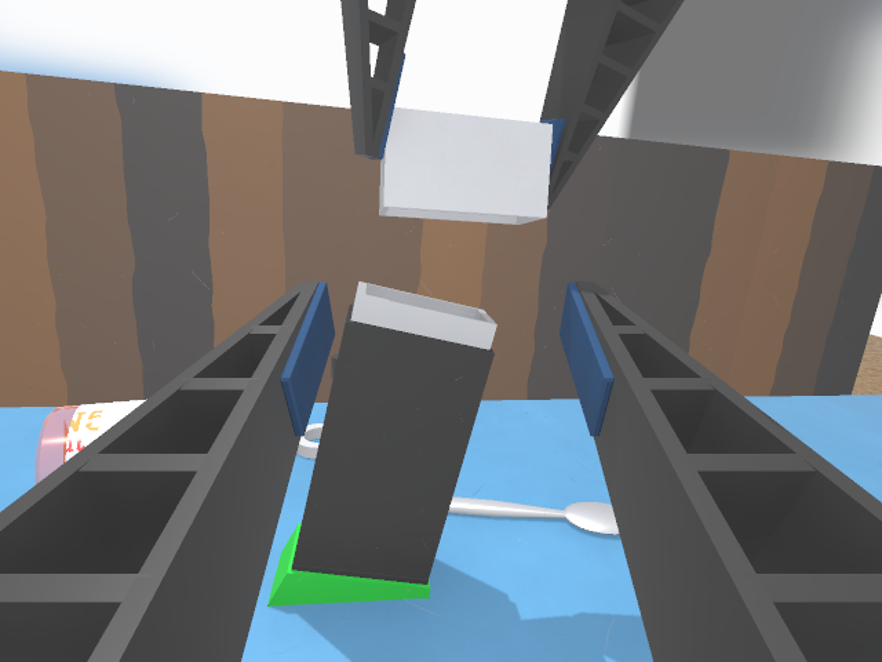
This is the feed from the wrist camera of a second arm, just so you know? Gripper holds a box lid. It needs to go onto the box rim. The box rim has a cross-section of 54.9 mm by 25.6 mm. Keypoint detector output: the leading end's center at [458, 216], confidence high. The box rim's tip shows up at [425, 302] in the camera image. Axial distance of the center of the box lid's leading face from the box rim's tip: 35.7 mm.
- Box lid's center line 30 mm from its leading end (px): [462, 136]
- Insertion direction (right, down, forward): [-0.25, 0.94, 0.22]
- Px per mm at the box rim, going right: 2.5
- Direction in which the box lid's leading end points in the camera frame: [-0.05, 0.99, 0.11]
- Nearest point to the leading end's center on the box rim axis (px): [448, 213]
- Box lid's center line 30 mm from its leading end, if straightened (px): [479, 137]
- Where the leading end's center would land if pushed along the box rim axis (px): [436, 304]
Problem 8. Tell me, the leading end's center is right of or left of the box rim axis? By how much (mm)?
Right, 4.3 mm
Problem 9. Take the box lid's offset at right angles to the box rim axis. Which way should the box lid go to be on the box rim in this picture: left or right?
left
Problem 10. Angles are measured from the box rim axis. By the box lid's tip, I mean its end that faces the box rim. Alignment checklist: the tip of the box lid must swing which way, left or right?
left
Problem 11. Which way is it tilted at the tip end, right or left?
right
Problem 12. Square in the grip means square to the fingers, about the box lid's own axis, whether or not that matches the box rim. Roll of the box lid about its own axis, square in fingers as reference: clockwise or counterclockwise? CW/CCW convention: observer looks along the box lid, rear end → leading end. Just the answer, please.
Clockwise
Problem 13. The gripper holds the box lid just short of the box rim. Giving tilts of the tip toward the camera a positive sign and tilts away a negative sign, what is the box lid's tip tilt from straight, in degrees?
+7°
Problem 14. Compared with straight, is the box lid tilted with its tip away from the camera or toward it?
It's tilted with its tip toward the camera.
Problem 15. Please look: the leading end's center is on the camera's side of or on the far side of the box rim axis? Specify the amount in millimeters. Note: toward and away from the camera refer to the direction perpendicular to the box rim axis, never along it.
Can't tell exactly from this view: somewhere between 10.0 mm to the camera's side and 3.0 mm to the far side. I'd look again from closer, or from another side.
